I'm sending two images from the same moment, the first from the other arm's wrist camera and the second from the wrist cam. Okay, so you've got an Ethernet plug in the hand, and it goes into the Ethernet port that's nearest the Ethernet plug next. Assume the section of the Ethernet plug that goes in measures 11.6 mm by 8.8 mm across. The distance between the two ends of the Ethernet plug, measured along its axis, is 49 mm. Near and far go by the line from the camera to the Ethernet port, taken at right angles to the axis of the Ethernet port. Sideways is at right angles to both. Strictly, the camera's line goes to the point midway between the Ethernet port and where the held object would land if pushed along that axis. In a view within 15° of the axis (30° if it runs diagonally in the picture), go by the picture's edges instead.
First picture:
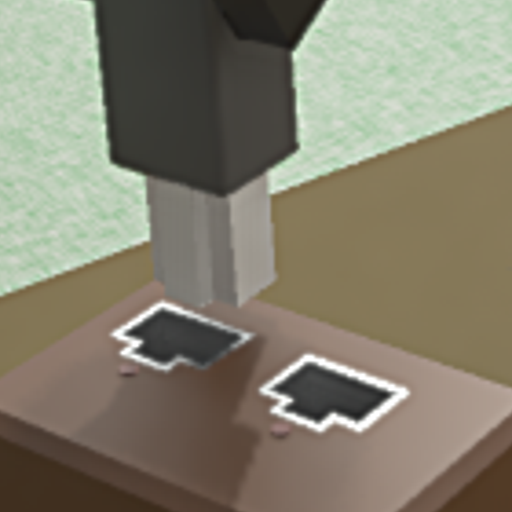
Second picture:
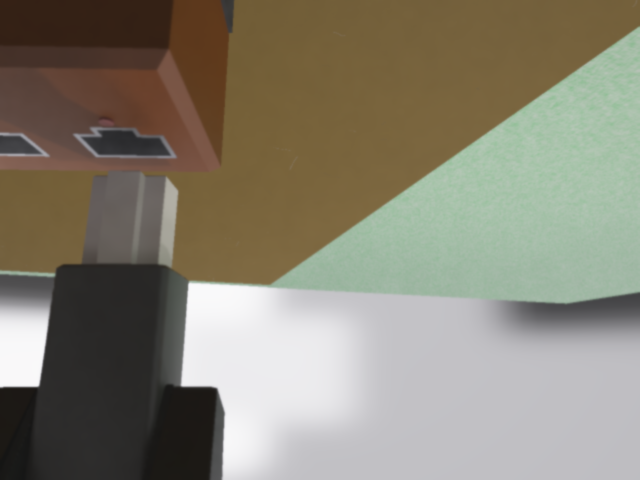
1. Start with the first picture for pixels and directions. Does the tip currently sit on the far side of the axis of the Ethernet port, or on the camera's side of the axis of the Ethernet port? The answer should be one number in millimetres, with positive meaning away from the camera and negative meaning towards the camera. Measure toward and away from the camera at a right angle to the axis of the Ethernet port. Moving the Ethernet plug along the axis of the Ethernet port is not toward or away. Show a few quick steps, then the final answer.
The first picture: tip at (215, 281), Ethernet port at (182, 335)
The second picture: tip at (137, 182), Ethernet port at (127, 146)
Let g be the gap along the axis, d the offset away from the first picture's camera, and s the offset to the right in the first picture
s ≈ 4.0 mm
In the first picture it looks 5.4 mm out along the axis: 0.86 g + 0.51 d - 0.01 s = 5.4
In the second picture it looks 2.1 mm across the axis (right is positive): 0.91 d - 0.42 s = 2.1
Solving: g = 3.9 mm, d = 4.2 mm
=> 4.2

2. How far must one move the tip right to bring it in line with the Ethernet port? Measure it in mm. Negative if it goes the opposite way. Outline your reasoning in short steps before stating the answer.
Tip at (215, 281), Ethernet port at (182, 335)
Gap along the axis ≈ 3.8 mm
Pushed straight in, it lands at (217, 312)
Its miss has a component of 37.5 px right
Scale that way ≈ 9.27 px/mm
Offset = 37.5 / 9.27 = 4.0 mm
=> -4.0

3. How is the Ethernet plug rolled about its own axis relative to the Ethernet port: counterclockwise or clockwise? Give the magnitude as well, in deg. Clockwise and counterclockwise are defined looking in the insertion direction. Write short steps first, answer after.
Across its tip, its midline runs from (174, 268) to (257, 295)
Matched to the Ethernet port, that would run from (175, 268) to (256, 296)
So it's rolled about 2° counterclockwise
=> 2° counterclockwise

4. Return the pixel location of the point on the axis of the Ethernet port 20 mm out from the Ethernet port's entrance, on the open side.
(166, 169)

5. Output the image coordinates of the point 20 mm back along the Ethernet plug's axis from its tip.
(201, 116)

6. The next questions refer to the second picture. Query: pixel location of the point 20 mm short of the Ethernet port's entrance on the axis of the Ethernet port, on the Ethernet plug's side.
(113, 272)

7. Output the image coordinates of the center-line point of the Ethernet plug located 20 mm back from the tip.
(124, 303)

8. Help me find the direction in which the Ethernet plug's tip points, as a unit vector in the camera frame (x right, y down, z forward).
[0.00, -0.96, 0.27]

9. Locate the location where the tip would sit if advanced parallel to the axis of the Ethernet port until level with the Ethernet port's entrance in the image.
(139, 161)
